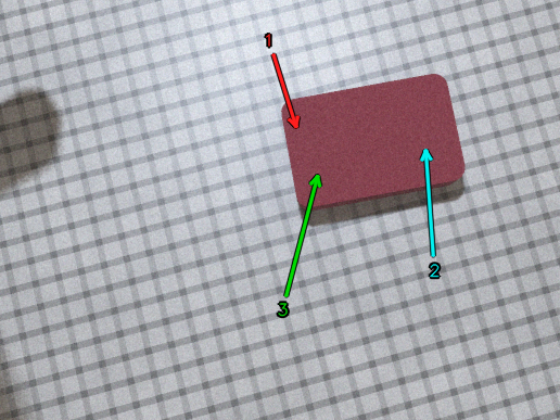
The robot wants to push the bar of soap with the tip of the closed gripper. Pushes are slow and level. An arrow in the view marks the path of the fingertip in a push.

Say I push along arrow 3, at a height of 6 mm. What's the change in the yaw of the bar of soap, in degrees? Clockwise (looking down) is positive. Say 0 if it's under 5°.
21
